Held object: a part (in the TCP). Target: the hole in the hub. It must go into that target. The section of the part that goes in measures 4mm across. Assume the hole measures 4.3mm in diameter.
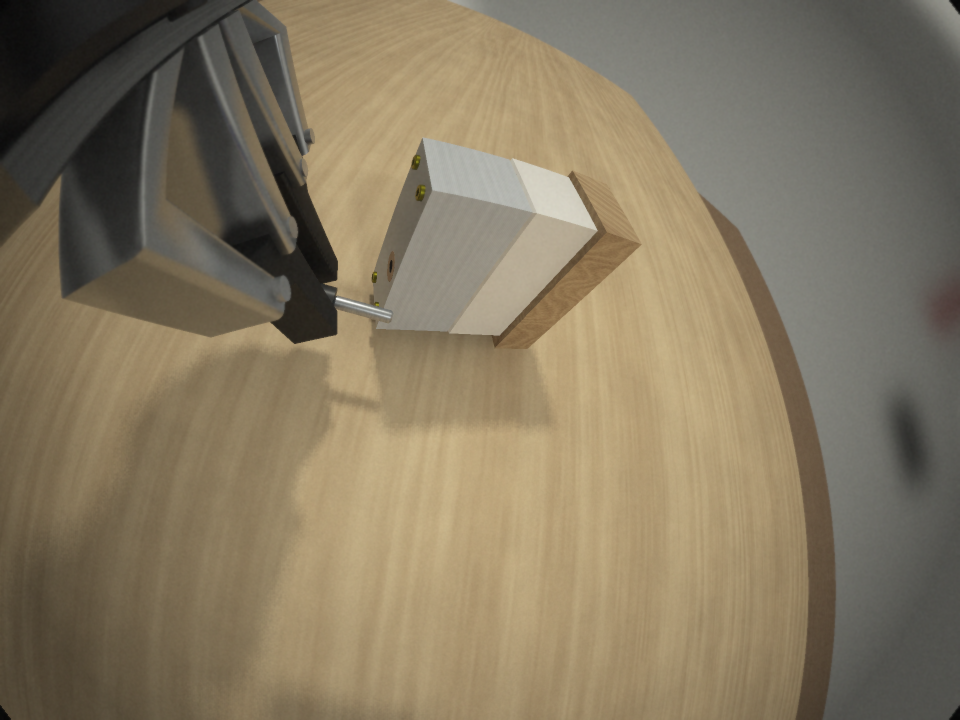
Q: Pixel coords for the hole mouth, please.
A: (390, 266)
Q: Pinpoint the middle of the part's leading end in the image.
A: (392, 317)
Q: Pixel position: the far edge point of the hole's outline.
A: (389, 266)
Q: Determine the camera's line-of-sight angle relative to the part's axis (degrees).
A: 84.7 degrees
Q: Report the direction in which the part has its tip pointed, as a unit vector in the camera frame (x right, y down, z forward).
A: [0.91, 0.24, 0.35]
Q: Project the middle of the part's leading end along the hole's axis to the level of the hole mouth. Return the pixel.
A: (393, 317)
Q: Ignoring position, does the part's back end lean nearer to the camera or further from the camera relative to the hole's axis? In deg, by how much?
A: further, 9.0 degrees
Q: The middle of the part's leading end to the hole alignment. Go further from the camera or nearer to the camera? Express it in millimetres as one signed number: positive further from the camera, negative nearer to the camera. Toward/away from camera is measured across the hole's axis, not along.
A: 9.3
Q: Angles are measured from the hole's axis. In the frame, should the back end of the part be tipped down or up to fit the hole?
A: down
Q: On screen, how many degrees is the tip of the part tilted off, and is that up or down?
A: 12.2°, down
